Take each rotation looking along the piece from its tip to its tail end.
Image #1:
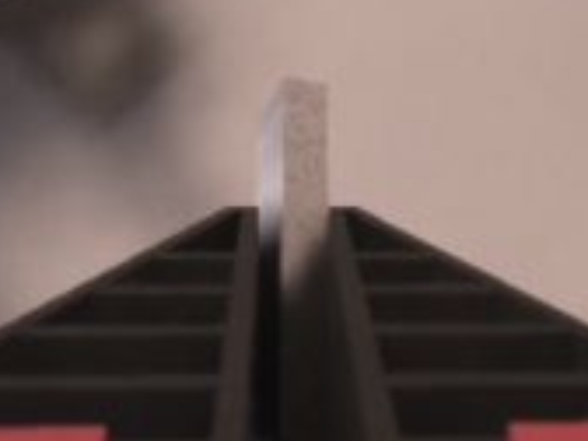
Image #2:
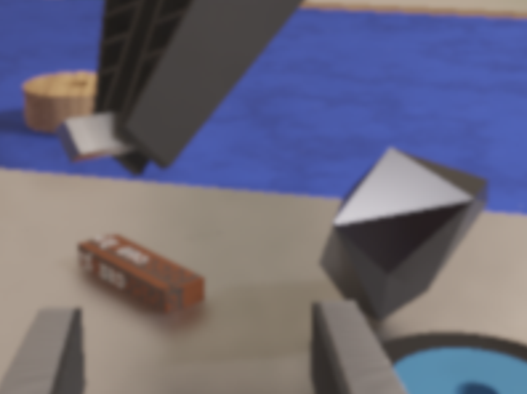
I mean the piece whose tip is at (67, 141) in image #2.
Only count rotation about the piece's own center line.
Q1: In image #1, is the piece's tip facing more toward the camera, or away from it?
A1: Away
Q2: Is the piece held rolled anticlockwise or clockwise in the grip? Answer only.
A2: Anticlockwise
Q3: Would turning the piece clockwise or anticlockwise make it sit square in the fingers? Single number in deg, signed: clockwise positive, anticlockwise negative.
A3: 18
